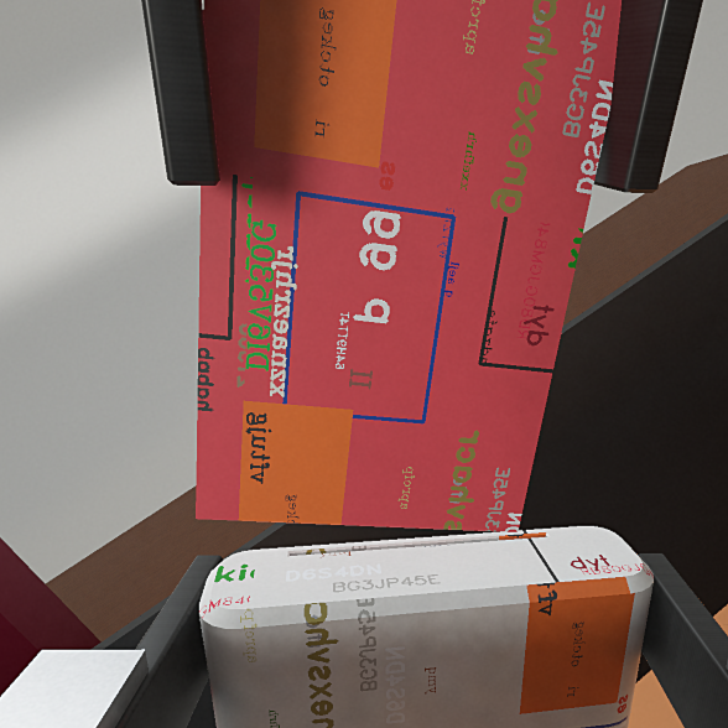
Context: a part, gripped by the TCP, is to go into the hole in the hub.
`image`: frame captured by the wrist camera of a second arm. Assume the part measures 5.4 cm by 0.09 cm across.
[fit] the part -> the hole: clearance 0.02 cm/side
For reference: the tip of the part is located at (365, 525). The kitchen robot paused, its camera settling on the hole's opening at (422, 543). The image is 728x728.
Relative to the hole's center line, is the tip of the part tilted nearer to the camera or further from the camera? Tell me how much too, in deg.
Nearer, 1°

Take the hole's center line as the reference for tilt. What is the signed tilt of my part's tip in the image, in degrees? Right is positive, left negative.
-8°

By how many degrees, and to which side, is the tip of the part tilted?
8° to the left

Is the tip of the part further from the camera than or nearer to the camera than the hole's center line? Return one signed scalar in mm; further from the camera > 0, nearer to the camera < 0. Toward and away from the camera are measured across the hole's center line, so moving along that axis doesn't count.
-20

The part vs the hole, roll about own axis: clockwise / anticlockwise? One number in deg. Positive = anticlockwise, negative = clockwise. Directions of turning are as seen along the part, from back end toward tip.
1

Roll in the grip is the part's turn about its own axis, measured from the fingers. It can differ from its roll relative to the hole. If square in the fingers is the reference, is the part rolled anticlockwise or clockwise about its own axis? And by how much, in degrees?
Clockwise, 7°

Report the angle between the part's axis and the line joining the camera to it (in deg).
62°

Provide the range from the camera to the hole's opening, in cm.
12.6 cm

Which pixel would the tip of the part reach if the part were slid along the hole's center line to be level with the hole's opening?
(367, 602)

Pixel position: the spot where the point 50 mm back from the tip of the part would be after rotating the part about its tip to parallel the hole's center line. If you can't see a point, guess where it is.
(355, 203)
